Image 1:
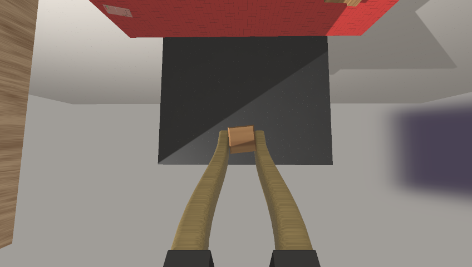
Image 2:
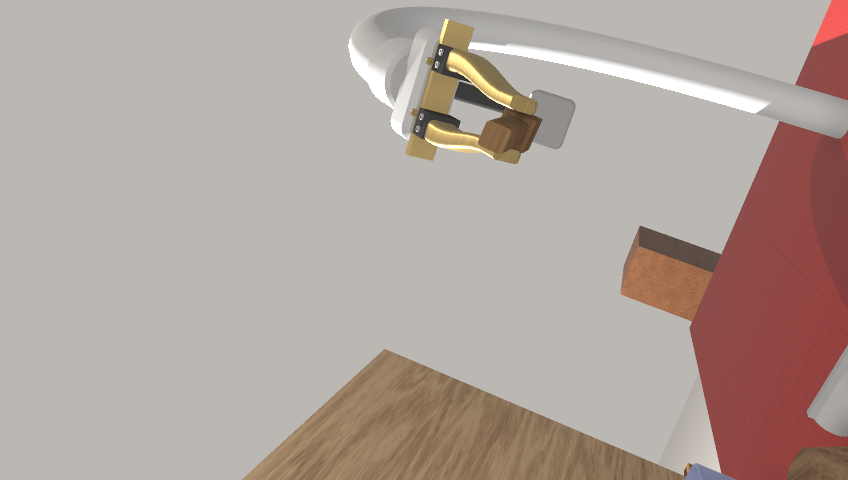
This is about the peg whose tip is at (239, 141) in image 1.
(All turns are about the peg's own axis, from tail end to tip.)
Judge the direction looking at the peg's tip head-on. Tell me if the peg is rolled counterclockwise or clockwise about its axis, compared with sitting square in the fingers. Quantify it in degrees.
6° clockwise

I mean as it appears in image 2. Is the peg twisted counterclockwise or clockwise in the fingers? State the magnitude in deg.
6° clockwise

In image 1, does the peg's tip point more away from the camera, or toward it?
away

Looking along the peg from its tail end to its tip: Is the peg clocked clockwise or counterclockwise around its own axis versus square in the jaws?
counterclockwise
